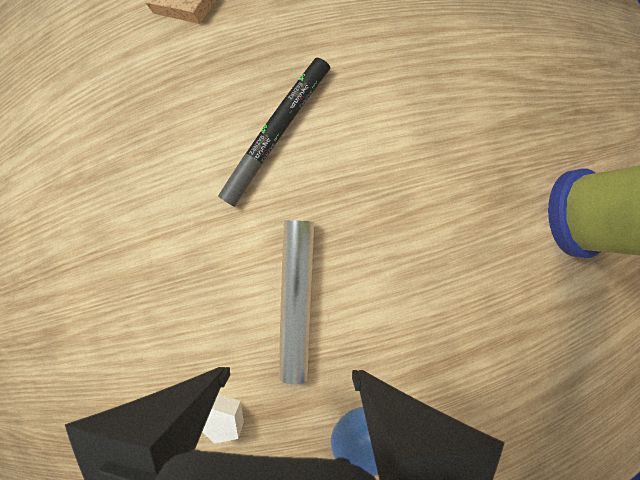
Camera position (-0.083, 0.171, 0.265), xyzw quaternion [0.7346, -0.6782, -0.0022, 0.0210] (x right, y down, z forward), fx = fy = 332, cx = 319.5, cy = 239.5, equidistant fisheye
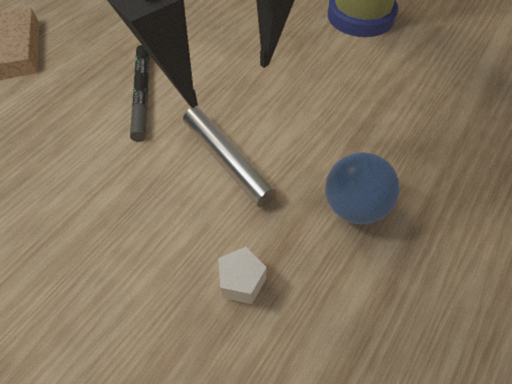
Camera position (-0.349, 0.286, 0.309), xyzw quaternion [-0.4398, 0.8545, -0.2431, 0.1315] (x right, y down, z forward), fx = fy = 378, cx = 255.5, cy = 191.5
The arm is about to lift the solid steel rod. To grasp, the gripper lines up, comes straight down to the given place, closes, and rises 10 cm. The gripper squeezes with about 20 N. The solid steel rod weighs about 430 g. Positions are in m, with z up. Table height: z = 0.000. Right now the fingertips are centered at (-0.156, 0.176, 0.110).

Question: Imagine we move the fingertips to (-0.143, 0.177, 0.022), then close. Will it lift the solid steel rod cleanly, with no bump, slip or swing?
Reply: No

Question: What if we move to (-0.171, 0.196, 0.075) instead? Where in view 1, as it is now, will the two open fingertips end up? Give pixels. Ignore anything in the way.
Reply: (212, 364) and (311, 369)

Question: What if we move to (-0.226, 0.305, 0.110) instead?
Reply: (60, 422) and (131, 443)

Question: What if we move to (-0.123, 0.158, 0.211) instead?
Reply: (203, 433) and (501, 420)

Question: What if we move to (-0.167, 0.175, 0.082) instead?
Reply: (241, 368) and (345, 370)

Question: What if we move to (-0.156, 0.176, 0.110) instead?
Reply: (230, 371) and (352, 374)

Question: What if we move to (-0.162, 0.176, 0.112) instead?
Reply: (229, 383) and (351, 386)

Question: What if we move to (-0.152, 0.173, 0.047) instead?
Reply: (254, 328) and (345, 330)

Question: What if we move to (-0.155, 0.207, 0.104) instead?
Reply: (177, 356) and (290, 363)
